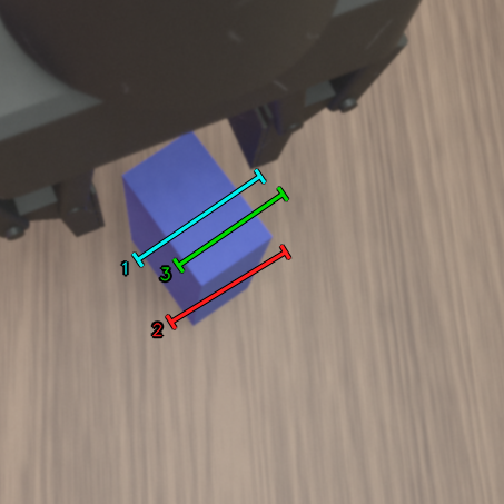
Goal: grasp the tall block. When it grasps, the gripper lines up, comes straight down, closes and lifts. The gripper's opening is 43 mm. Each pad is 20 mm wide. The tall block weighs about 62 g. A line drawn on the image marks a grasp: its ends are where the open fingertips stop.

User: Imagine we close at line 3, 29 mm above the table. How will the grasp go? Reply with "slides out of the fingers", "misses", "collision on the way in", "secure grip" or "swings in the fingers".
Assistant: collision on the way in
